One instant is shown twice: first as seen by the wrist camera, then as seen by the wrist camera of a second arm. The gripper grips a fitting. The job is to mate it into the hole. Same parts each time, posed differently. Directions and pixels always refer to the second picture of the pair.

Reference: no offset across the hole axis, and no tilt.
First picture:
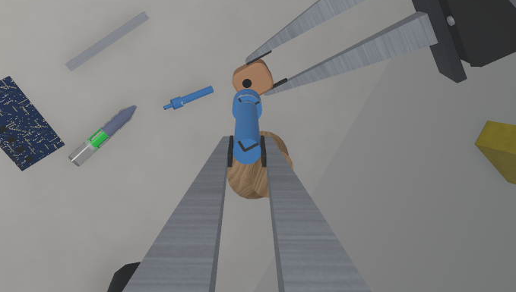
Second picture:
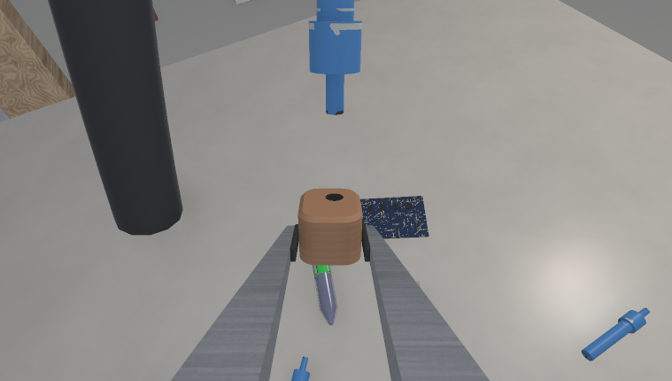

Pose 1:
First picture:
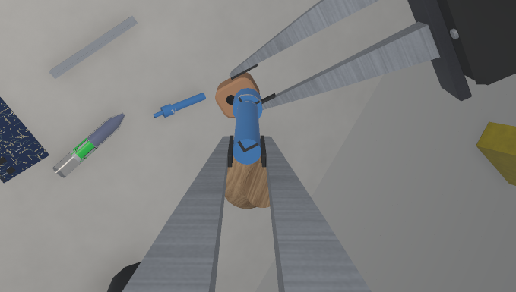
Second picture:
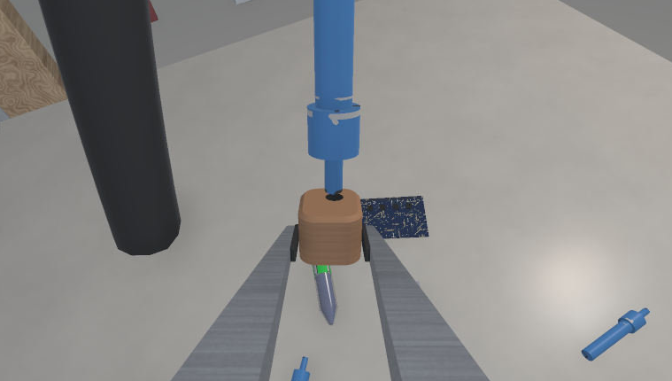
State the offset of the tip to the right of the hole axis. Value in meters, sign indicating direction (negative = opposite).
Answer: 0.000
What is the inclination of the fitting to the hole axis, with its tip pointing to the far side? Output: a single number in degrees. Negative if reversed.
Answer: 0

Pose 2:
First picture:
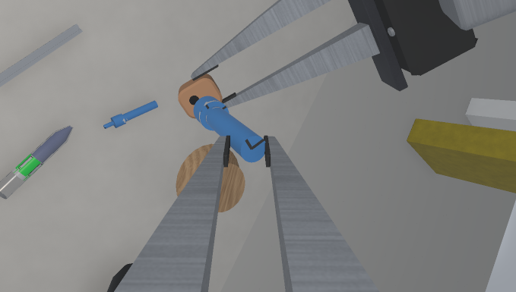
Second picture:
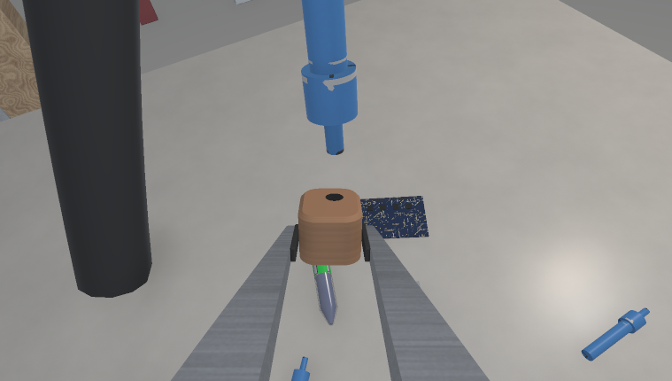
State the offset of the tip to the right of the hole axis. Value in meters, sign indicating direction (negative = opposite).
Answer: 0.000
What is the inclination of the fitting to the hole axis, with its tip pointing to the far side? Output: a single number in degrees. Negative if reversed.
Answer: 12

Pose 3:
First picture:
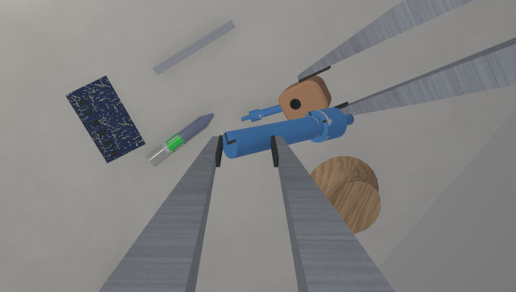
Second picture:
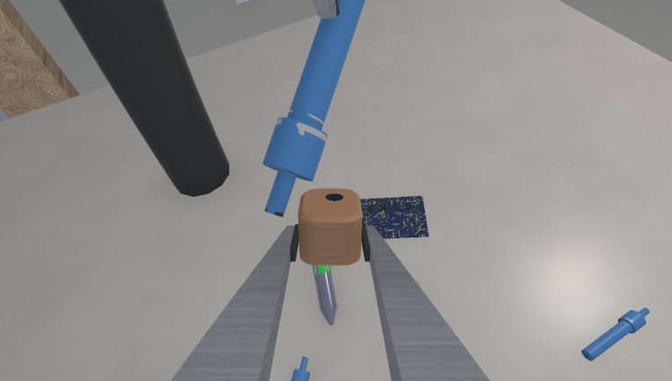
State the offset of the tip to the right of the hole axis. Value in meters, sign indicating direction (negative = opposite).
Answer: -0.018
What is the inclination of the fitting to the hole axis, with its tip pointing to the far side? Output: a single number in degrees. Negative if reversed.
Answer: -27

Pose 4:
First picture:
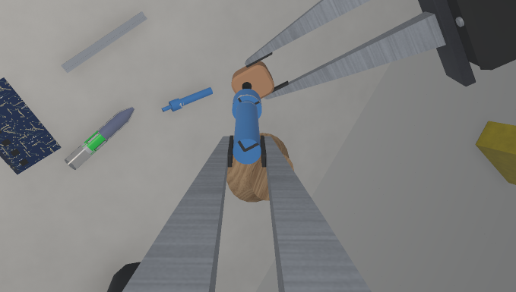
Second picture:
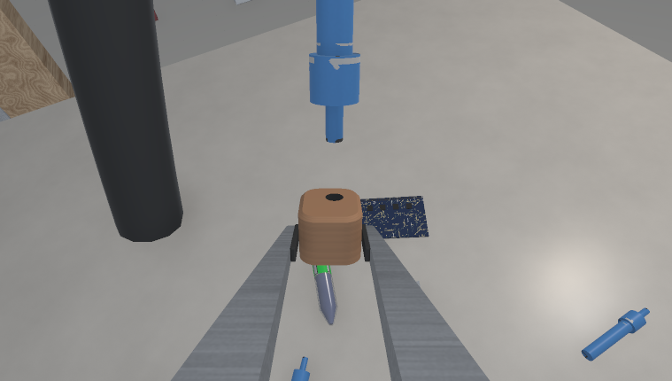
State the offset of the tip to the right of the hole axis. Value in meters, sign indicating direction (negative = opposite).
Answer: 0.000
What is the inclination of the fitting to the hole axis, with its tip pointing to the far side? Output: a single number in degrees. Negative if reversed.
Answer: 0

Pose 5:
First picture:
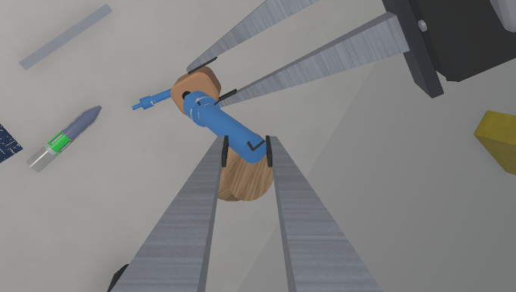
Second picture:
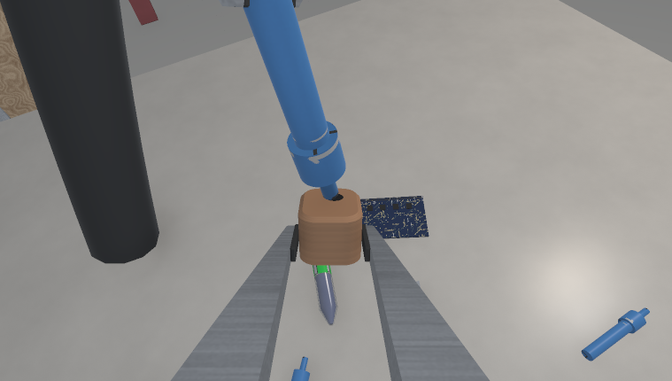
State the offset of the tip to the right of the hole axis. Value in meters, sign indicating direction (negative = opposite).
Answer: -0.001
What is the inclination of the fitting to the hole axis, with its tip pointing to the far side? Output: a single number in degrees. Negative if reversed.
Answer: 26
